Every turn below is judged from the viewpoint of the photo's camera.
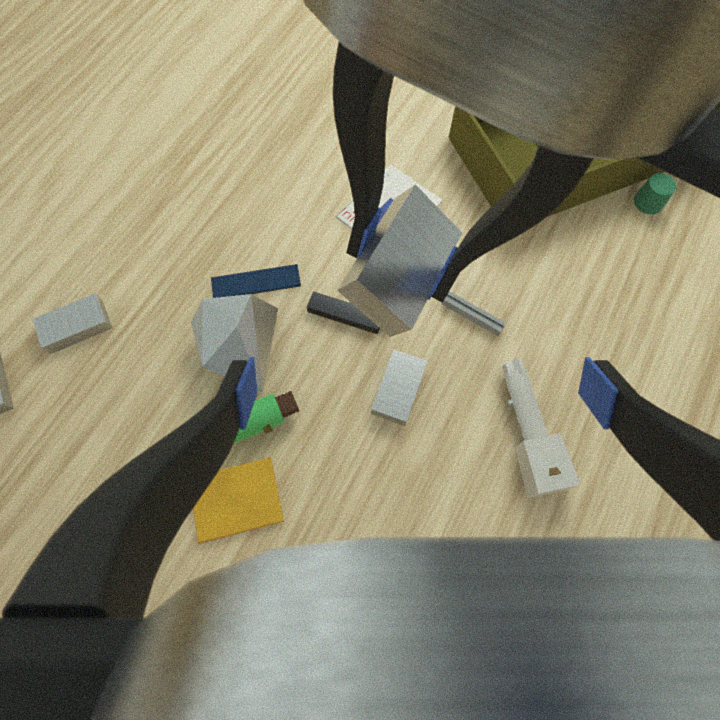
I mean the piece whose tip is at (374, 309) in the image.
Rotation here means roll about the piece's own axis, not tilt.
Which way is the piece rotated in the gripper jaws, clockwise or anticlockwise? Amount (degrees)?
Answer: 26° clockwise

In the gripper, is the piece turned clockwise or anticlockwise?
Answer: Clockwise

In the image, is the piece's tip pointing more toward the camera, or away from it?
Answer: Toward
